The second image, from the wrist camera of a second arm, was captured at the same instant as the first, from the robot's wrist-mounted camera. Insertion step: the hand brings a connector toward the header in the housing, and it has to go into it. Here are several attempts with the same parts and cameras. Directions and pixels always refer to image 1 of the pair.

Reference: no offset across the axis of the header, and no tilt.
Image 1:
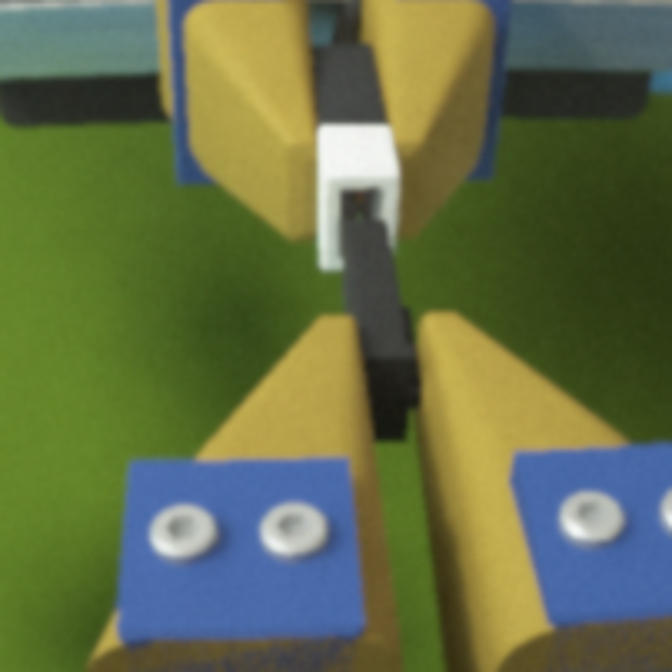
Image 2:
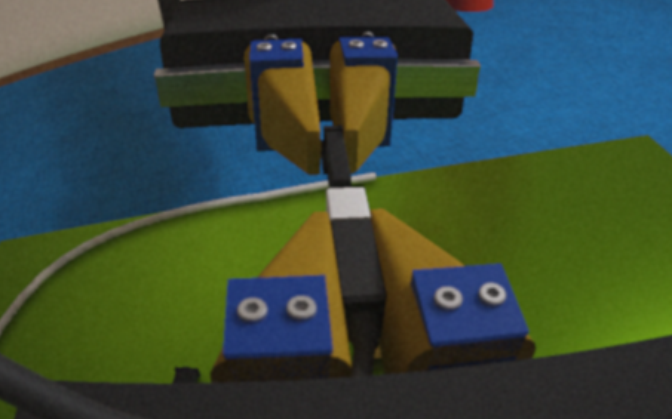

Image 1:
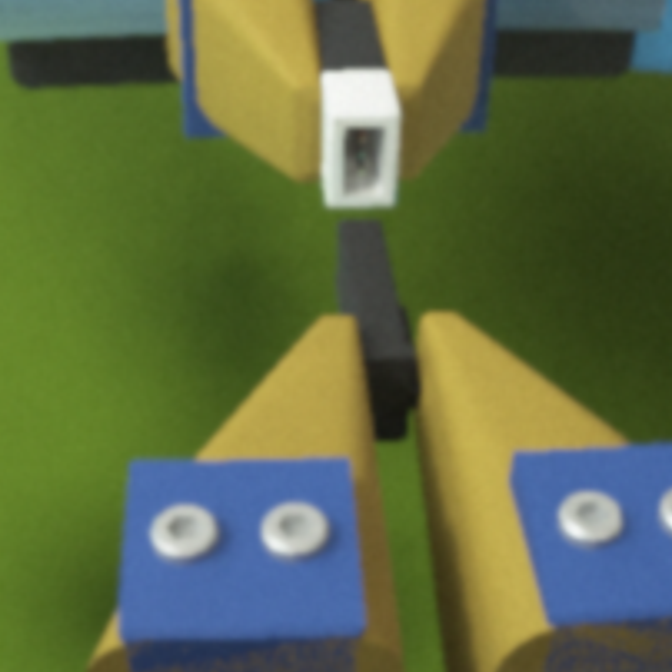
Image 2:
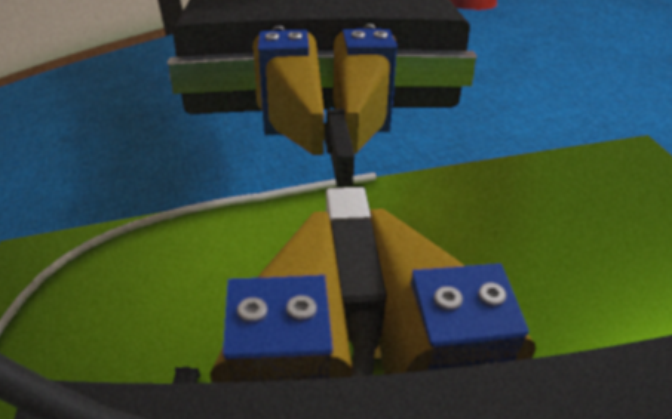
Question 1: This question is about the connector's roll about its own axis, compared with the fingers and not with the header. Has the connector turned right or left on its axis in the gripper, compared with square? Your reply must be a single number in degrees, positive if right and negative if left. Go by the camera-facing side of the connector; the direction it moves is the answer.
0
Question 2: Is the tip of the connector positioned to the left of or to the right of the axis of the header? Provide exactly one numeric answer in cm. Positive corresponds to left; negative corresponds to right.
+0.25
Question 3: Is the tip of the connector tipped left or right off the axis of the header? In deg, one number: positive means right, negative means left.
-1
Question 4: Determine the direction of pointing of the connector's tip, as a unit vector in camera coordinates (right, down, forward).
[-0.06, -0.62, 0.78]
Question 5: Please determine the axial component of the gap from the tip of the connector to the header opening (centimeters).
1.83 cm

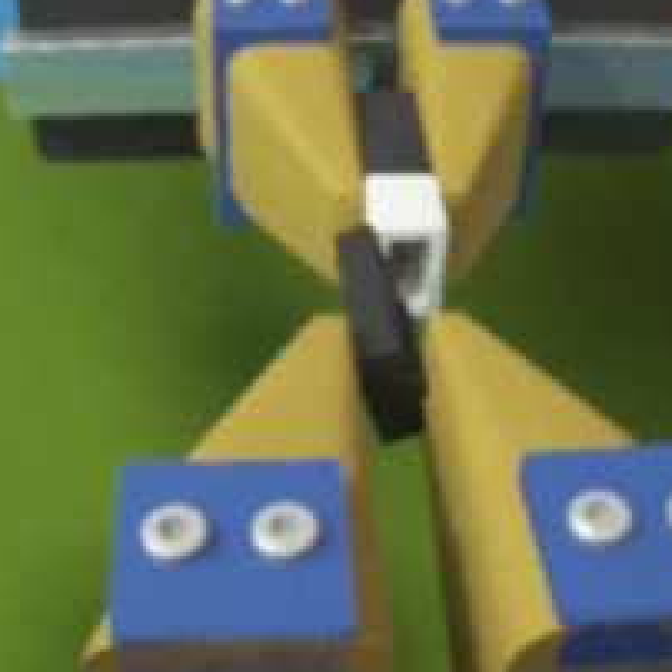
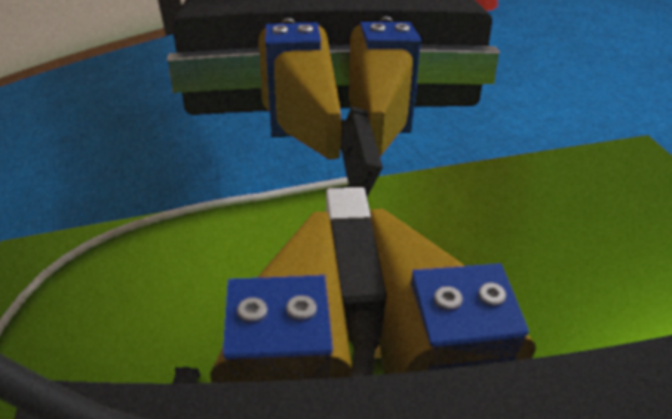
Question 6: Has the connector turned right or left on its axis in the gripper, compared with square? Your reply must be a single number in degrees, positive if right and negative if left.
-20
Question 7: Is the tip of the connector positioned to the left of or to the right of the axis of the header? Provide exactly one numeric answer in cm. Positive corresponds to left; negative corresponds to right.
+0.48
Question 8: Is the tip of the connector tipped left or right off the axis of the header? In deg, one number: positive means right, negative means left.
-2
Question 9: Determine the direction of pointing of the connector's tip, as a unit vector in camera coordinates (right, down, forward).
[-0.05, -0.58, 0.81]
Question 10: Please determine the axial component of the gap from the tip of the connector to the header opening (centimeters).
0.44 cm

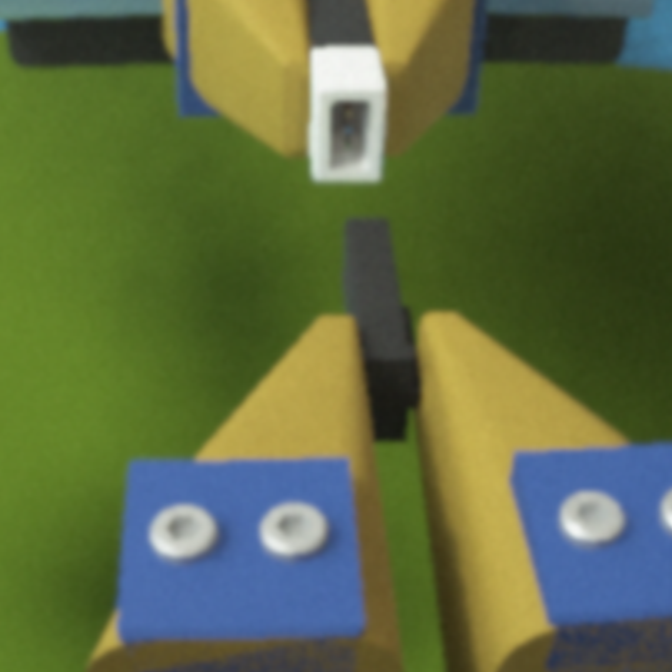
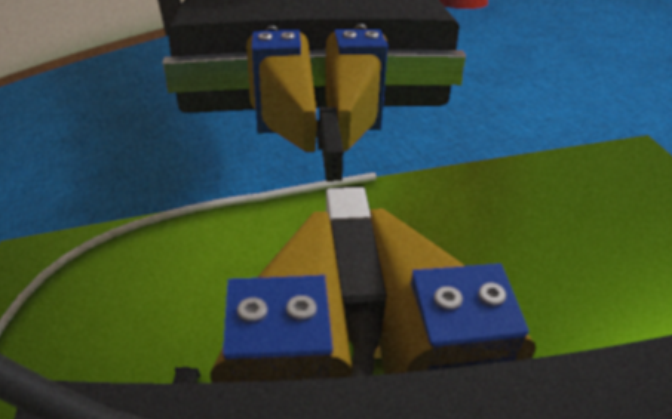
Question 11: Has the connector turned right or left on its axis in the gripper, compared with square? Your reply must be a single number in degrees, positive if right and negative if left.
0
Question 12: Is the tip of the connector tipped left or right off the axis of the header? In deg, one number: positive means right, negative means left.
0
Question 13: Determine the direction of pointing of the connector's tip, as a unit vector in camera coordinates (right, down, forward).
[-0.03, -0.63, 0.77]
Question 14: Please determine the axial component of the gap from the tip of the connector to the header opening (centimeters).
2.24 cm

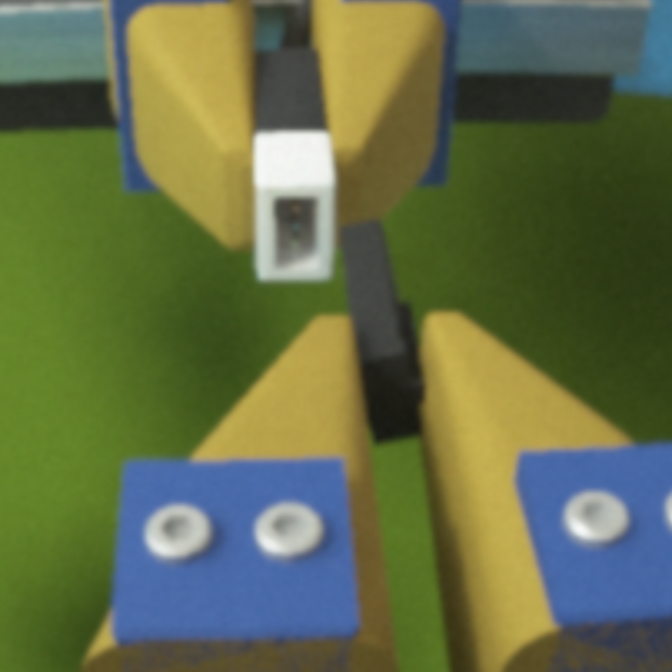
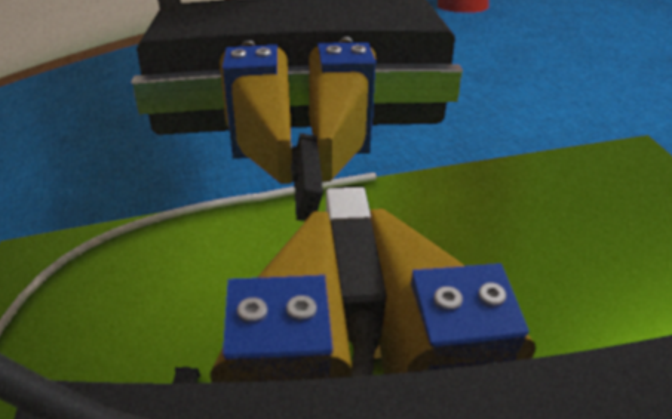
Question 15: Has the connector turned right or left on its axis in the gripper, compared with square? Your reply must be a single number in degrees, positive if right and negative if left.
-14
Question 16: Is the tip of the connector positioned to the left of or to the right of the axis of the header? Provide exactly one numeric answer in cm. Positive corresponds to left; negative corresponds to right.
-0.83
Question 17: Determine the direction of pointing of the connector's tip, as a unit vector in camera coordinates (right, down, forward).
[-0.03, -0.61, 0.79]
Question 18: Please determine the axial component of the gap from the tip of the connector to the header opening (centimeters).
0.34 cm

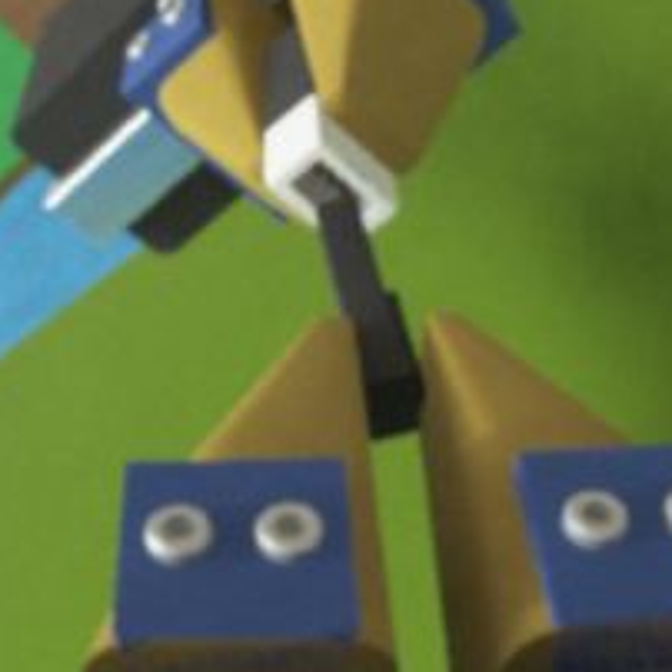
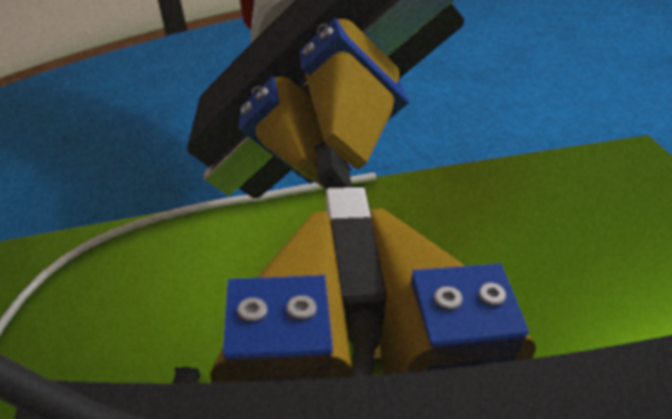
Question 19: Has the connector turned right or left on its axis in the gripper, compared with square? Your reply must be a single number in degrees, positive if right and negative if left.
-9
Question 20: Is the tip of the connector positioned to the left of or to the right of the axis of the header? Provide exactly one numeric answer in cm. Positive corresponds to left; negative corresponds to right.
-0.03
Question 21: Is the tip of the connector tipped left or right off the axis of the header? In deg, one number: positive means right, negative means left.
-7
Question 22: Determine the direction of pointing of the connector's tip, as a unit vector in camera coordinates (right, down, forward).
[-0.19, -0.78, 0.60]
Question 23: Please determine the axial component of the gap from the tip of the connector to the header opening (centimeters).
0.85 cm
